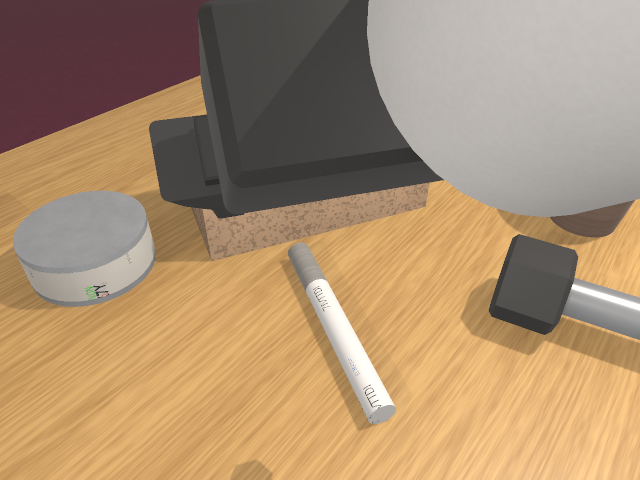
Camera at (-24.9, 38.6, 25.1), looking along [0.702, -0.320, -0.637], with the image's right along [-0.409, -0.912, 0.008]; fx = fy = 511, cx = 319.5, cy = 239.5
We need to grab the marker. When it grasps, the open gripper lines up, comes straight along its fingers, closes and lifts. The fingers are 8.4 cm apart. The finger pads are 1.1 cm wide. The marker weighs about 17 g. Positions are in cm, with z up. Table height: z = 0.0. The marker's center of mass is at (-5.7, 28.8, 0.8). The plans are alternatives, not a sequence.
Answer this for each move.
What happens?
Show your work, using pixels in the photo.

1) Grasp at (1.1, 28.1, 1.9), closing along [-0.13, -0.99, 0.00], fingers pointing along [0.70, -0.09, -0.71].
Open fingertips: (242, 251) and (357, 230)
Their height above the table: 1.9 cm
Way in: clear.
The fingers overlap it by 0.2 cm from their tips.
They meet a corner or a slope.
That's too steep for friction to hold.
Answer: It slips out as the fingers close.

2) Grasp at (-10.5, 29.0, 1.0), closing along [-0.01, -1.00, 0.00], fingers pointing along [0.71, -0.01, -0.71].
Open fingertips: (296, 405) and (430, 355)
Their height above the table: 1.0 cm
Way in: clear.
The fingers overlap it by 1.4 cm from their tips.
Width at the pads: 1.5 cm
Once gripped, the pads press on it head-on.
Weight: about 17 g
Center of mass: (333, 319)
The pads can hold that.
Answer: It's held firmly, and lifts cleanly.

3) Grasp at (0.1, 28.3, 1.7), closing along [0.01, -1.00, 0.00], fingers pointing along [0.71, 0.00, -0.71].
Open fingertips: (247, 267) and (358, 235)
Their height above the table: 1.7 cm
Way in: clear.
The fingers overlap it by 0.4 cm from their tips.
They meet a corner or a slope.
That's too steep for friction to hold.
Answer: It slips out of the fingers as they lift.

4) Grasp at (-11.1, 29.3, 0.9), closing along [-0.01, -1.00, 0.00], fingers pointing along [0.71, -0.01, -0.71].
Open fingertips: (296, 418) and (432, 366)
Their height above the table: 0.9 cm
Way in: clear.
The fingers overlap it by 1.6 cm from their tips.
Width at the pads: 1.6 cm
Once gripped, the pads press on it about 5° from head-on.
Weight: about 17 g
Center of mass: (333, 319)
The pads can hold that.
Answer: It's held firmly, and lifts cleanly.

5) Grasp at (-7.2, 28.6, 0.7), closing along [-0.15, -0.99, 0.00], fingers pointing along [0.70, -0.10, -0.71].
Open fingertips: (279, 352) and (411, 323)
Their height above the table: 0.7 cm
Way in: clear.
The fingers overlap it by 1.8 cm from their tips.
Width at the pads: 1.6 cm
Once gripped, the pads press on it about 10° from head-on.
Weight: about 17 g
Center of mass: (333, 319)
The pads can hold that.
Answer: It's held firmly, and lifts cleanly.

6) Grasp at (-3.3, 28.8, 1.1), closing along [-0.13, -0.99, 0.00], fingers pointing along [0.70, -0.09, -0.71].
Open fingertips: (255, 304) and (378, 279)
Their height above the table: 1.1 cm
Way in: clear.
The fingers overlap it by 1.2 cm from their tips.
Width at the pads: 1.5 cm
Once gripped, the pads press on it about 5° from head-on.
Weight: about 17 g
Center of mass: (333, 319)
The pads can hold that.
Answer: It's held firmly, and lifts cleanly.
